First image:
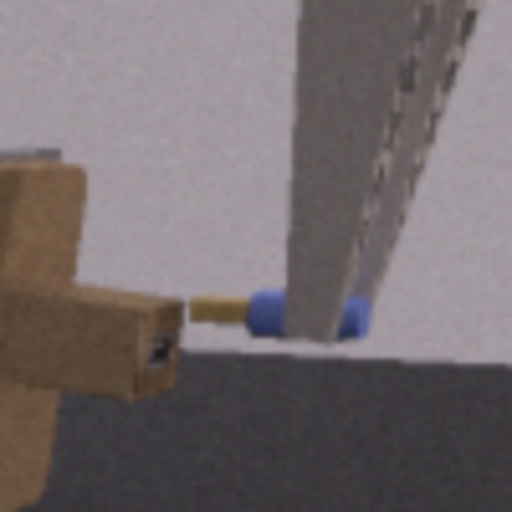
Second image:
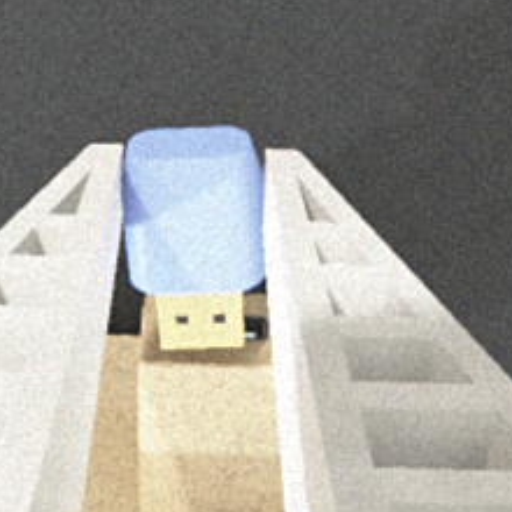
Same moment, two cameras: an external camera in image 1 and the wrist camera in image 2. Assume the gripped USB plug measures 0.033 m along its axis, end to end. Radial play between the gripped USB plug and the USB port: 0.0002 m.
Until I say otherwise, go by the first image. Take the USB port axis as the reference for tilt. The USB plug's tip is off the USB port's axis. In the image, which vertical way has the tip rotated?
Down

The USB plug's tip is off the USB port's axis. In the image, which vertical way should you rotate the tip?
Up

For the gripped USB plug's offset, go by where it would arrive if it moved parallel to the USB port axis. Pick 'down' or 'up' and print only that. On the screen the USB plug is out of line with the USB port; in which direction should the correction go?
down

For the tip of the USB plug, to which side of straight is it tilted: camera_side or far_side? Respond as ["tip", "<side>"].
["tip", "camera_side"]

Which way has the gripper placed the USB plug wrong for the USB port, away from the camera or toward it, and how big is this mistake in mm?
Away from the camera, 2.3 mm.
